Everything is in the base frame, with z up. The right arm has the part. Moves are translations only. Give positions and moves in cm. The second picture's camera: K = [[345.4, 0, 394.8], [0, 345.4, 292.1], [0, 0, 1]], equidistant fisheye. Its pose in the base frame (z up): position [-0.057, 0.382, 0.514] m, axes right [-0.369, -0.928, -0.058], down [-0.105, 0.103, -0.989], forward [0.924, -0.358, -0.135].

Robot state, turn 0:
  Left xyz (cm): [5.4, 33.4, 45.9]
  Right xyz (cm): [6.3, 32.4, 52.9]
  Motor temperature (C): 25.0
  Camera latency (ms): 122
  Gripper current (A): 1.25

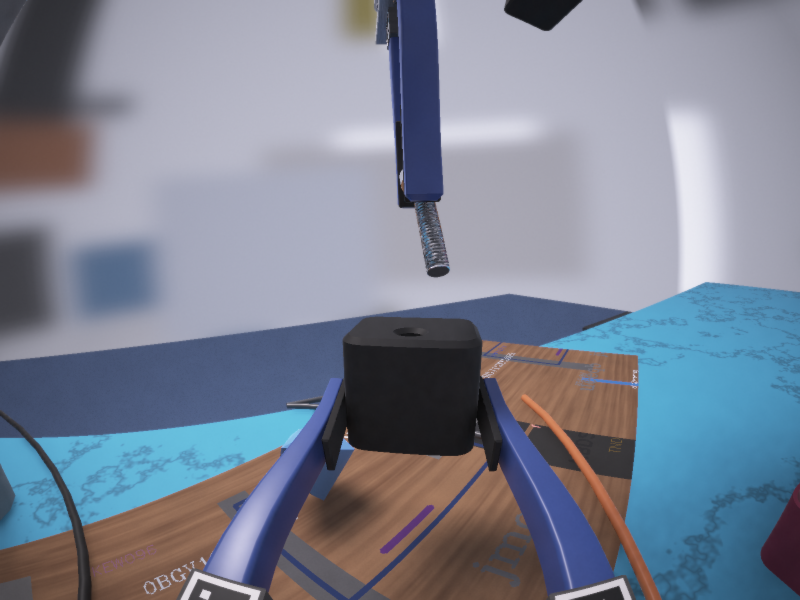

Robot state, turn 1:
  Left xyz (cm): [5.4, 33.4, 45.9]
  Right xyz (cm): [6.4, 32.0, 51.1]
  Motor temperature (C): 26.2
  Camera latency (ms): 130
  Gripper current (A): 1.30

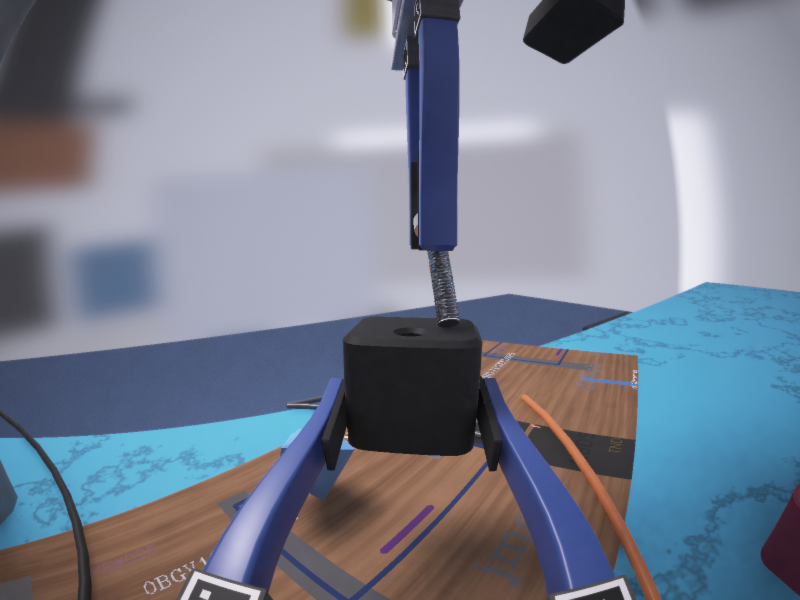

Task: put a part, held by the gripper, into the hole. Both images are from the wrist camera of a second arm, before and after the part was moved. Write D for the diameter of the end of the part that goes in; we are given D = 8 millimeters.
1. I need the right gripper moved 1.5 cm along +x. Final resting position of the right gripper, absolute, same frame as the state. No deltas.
[7.9, 32.0, 51.1]
